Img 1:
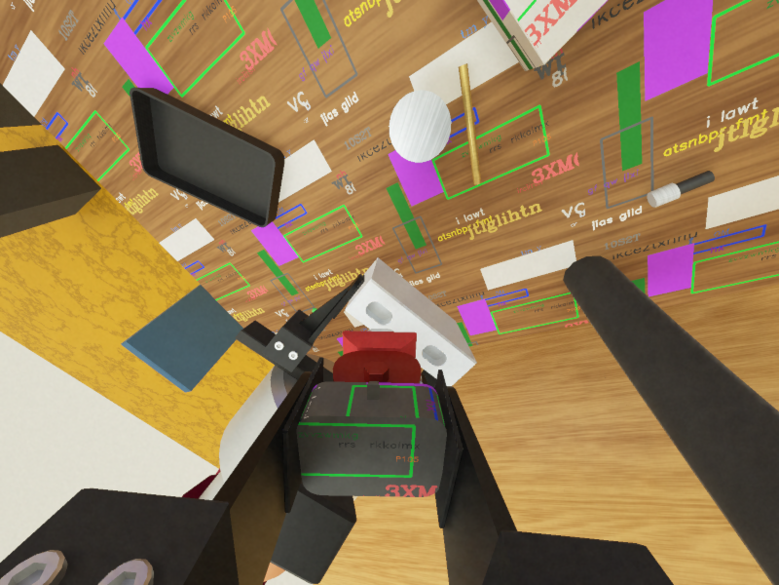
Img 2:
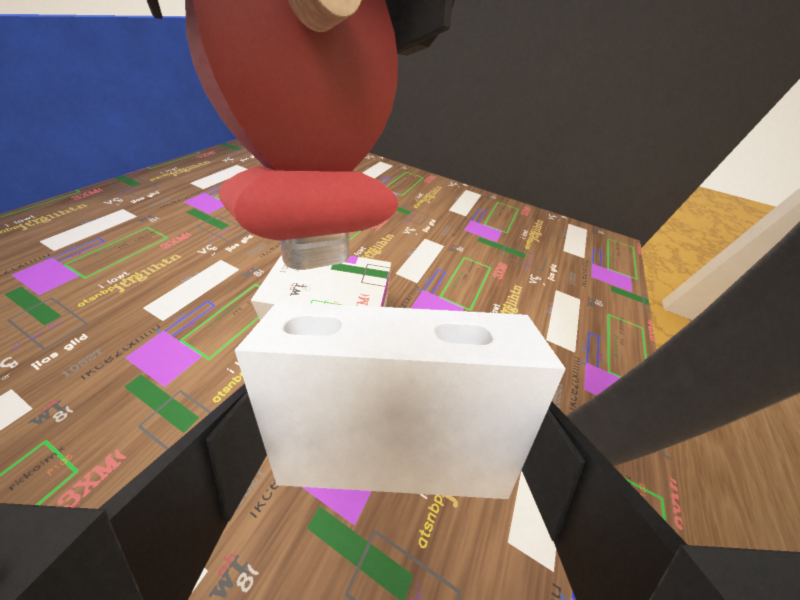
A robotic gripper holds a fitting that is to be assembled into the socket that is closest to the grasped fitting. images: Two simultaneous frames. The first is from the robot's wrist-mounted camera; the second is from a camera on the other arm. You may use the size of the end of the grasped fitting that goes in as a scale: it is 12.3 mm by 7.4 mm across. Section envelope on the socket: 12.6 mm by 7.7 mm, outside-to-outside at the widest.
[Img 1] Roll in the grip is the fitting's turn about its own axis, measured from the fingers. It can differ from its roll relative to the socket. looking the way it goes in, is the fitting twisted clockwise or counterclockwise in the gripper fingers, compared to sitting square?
counterclockwise

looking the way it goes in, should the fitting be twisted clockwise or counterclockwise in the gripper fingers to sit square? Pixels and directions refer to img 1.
clockwise

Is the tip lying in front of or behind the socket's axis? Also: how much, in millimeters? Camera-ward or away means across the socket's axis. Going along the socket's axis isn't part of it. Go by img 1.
behind, 3.0 mm

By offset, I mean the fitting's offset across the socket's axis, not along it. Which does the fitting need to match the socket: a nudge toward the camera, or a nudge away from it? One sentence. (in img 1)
It needs a nudge toward the camera.

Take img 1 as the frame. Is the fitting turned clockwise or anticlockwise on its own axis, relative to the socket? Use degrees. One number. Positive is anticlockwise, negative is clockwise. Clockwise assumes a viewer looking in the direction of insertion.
38

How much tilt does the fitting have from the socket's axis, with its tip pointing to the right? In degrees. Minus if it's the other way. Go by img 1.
-1

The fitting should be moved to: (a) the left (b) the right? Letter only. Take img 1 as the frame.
a

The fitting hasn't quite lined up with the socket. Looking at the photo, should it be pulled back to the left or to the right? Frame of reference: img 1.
It should be pulled back to the left.
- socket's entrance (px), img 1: (379, 313)
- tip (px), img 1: (380, 336)
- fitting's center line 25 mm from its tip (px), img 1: (377, 375)
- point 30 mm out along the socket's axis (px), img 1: (374, 347)
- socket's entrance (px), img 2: (313, 324)
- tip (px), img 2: (317, 260)
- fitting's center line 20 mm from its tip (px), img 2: (307, 138)
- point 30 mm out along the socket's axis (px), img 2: (294, 178)
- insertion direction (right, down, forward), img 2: [-0.04, 0.88, 0.48]
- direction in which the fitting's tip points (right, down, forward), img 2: [-0.06, 0.88, 0.47]
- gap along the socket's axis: 15.9 mm
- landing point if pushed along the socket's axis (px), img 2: (325, 329)
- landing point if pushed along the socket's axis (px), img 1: (382, 320)

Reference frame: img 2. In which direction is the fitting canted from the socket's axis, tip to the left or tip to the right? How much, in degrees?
left, 1 degree
